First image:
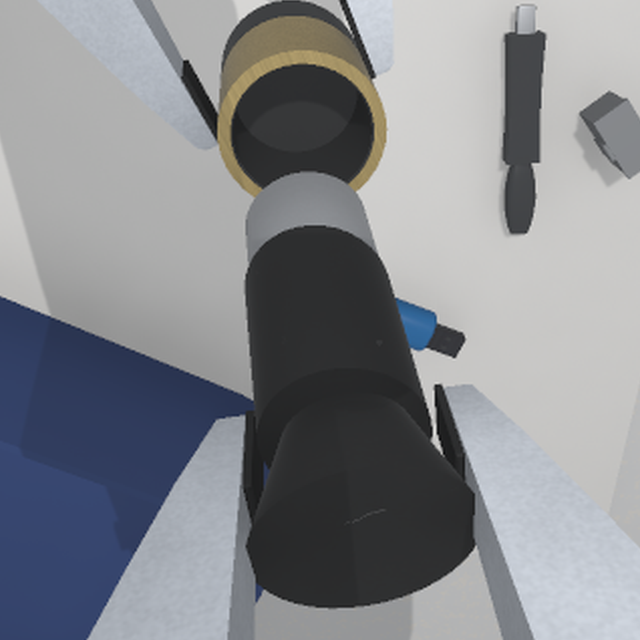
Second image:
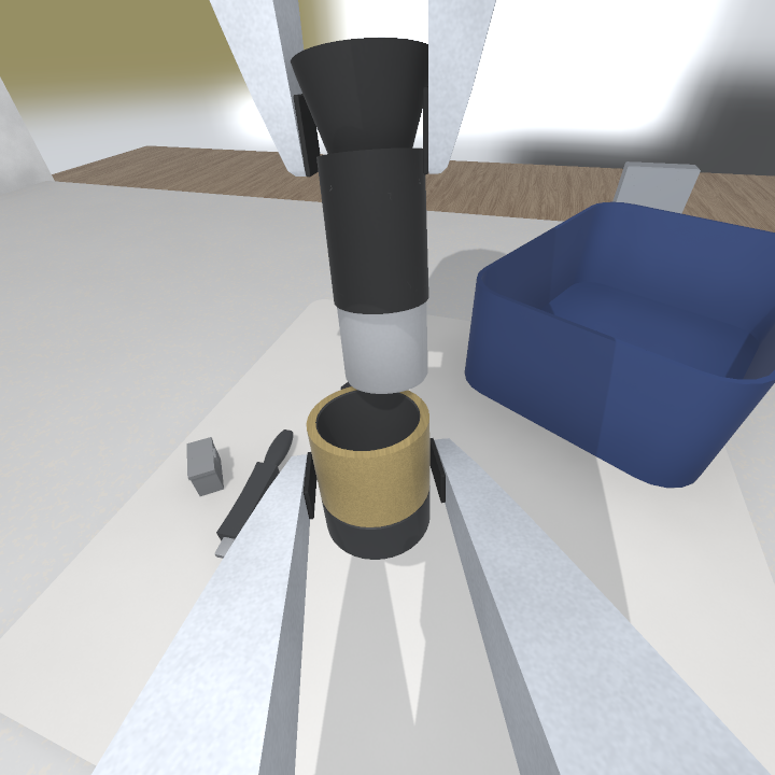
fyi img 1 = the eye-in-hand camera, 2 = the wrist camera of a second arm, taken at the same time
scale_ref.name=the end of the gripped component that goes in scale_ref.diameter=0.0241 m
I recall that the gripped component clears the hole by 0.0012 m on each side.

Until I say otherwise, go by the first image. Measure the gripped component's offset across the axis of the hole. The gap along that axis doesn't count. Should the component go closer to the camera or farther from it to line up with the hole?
Closer

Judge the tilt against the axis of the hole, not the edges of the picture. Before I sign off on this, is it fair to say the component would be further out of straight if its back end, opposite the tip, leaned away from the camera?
Yes
